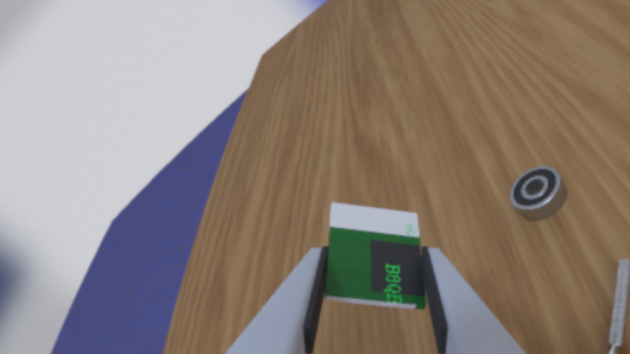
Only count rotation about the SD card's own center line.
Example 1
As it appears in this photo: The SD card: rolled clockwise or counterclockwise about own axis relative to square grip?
Clockwise

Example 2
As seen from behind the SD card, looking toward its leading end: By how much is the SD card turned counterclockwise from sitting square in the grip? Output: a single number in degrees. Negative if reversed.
-10

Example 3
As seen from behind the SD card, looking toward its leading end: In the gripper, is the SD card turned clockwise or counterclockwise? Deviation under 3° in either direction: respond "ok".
Clockwise

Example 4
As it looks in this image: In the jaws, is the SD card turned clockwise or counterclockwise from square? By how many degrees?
Clockwise, 10°
